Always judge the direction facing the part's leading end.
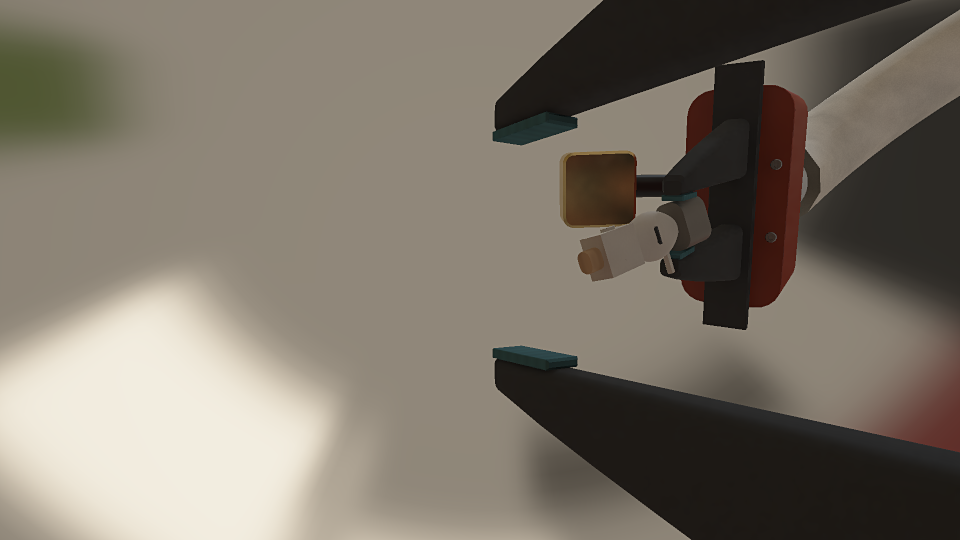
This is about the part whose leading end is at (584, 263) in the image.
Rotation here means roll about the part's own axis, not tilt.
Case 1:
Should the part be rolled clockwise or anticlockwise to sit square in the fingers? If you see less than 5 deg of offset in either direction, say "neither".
clockwise

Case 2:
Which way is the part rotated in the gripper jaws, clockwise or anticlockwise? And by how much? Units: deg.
17 deg anticlockwise
